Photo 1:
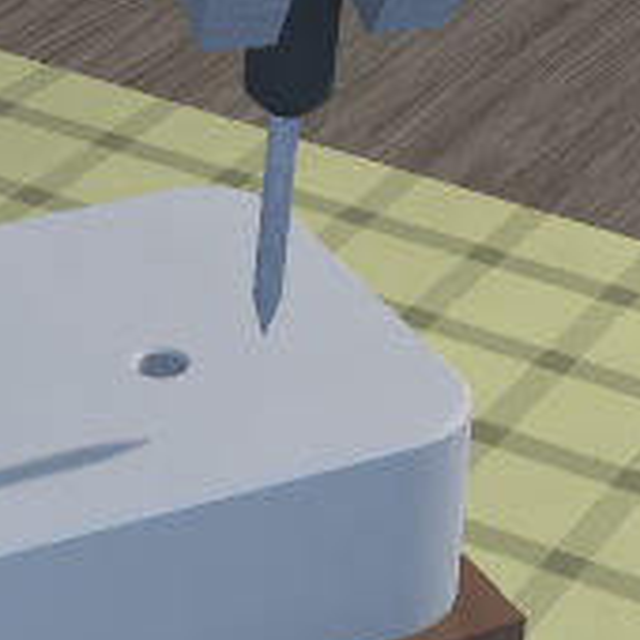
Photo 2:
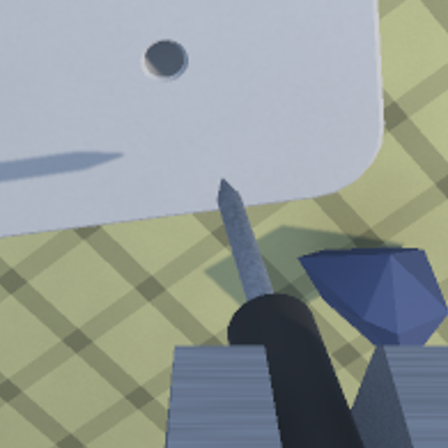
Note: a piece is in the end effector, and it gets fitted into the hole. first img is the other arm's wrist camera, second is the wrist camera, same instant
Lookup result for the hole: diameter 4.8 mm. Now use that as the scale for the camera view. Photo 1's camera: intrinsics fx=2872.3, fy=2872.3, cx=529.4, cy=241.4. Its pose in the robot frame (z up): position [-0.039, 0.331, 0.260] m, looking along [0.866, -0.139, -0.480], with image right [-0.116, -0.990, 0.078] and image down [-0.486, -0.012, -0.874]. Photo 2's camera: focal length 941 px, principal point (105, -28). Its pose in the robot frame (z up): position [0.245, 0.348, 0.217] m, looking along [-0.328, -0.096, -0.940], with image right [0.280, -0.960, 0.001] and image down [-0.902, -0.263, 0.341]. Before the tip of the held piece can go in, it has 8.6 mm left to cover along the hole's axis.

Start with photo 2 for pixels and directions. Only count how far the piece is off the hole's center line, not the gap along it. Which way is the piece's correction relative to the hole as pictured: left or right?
Left

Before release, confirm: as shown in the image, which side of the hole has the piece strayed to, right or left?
Right

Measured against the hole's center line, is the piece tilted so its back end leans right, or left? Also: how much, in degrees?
Right, 3 deg

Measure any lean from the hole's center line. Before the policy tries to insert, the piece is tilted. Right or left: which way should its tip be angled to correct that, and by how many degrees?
Right, 3 degrees

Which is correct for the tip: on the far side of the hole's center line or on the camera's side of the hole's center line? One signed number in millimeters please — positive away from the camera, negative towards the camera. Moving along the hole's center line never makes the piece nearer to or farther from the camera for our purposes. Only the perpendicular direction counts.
12

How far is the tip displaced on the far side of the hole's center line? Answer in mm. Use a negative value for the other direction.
12
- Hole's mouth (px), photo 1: (160, 362)
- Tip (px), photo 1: (263, 333)
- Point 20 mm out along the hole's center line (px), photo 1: (163, 179)
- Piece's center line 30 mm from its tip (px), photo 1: (292, 38)
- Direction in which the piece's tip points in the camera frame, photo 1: [-0.13, 0.88, 0.45]
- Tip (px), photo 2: (222, 179)
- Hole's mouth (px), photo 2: (164, 61)
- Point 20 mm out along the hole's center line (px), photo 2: (176, 146)
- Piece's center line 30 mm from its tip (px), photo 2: (283, 369)
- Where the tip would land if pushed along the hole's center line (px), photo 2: (214, 141)
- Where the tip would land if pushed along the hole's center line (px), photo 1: (260, 411)
